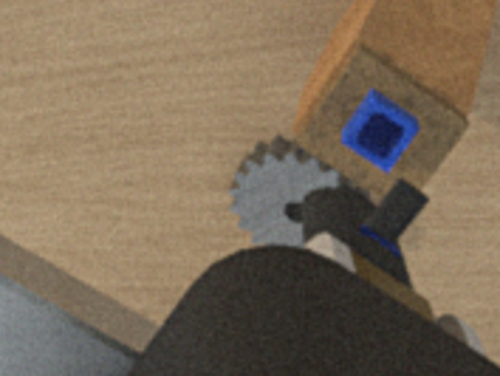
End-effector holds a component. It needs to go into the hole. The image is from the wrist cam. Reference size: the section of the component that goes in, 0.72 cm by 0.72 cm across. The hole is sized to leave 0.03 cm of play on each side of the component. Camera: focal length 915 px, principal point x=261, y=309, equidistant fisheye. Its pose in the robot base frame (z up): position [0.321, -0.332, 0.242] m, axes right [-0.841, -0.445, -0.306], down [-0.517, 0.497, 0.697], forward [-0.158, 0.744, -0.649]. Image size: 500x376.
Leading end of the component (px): x=345, y=206
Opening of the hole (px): x=380, y=136
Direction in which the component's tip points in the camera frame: [0.00, -0.49, 0.87]
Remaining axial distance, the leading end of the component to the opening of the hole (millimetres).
Can't tell exactly from nearly end-on: probably 23 to 43 mm. A look from the side would settle it.
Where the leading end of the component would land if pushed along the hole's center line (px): x=346, y=162
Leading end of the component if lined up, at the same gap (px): x=384, y=176
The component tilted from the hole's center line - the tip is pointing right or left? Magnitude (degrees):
Left, 5.2°
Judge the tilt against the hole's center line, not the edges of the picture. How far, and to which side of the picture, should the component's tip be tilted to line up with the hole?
5.2° to the right
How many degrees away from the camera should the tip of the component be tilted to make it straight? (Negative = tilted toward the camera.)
4.2°
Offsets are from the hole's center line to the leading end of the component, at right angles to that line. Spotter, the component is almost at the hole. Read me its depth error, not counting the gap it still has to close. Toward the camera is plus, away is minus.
-5.4 mm
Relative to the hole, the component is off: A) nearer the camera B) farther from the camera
B
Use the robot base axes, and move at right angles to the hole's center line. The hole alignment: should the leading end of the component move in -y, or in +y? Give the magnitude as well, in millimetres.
-y, 7.8 mm
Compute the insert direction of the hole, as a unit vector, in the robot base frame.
[0.00, 0.41, -0.91]
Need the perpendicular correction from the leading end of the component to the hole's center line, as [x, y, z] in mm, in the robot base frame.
[-2.5, -7.8, -3.5]
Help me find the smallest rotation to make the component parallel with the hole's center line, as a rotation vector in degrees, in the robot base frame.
[0, 6, 3]
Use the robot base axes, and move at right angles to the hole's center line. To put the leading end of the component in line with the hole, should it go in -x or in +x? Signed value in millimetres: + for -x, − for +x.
2.5
